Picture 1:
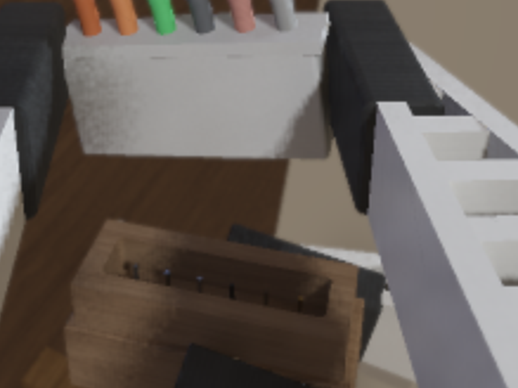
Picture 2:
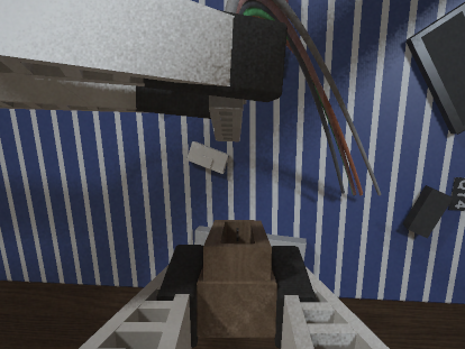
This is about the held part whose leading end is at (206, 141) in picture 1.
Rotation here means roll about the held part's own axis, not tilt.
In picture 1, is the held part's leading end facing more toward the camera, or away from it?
Away
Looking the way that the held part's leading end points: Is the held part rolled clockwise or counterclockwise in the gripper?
Clockwise
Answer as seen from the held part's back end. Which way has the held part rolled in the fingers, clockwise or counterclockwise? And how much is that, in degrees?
Clockwise, 16 degrees
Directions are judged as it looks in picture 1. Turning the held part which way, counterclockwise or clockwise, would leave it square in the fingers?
Counterclockwise
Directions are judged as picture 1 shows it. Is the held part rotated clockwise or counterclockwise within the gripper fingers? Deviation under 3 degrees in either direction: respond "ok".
Clockwise
